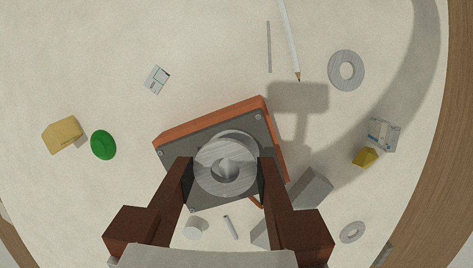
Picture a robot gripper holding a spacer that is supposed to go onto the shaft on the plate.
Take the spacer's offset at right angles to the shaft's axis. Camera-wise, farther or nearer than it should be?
Nearer
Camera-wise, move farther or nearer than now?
Farther
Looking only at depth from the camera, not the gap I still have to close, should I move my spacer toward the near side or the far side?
Toward the far side.
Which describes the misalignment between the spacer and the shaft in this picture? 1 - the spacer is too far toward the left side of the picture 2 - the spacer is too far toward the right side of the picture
1
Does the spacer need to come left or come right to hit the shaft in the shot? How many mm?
Right, 6.0 mm
